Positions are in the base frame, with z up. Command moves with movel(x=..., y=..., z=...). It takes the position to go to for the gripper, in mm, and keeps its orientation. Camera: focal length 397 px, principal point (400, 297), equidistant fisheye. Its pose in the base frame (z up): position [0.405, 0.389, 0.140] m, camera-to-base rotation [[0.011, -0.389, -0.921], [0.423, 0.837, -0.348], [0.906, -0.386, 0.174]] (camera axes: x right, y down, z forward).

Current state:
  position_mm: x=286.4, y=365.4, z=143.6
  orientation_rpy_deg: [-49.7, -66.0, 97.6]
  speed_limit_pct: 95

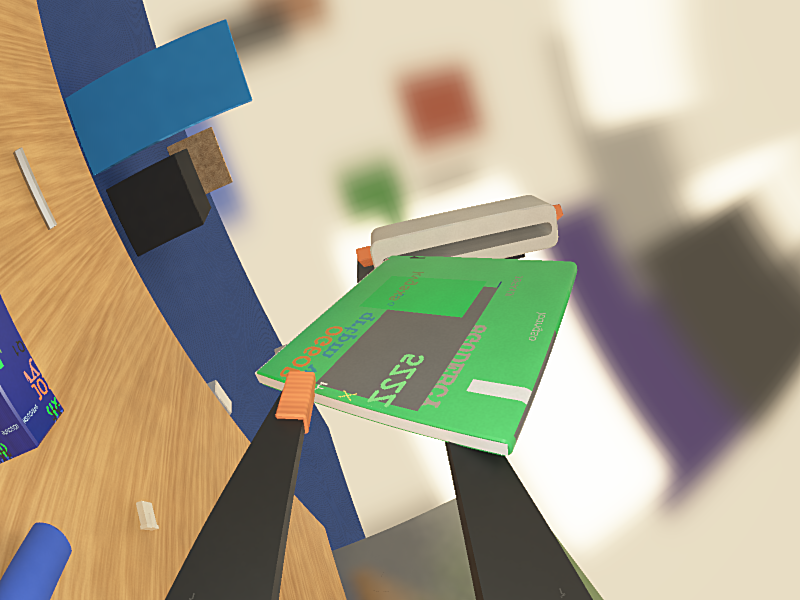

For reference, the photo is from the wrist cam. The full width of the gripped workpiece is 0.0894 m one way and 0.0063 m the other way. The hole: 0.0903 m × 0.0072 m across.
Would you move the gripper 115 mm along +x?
movel(x=401.4, y=365.4, z=143.6)
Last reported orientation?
[-49.7, -66.0, 97.6]
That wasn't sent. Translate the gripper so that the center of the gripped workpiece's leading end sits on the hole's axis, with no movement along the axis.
movel(x=285.9, y=367.4, z=147.6)
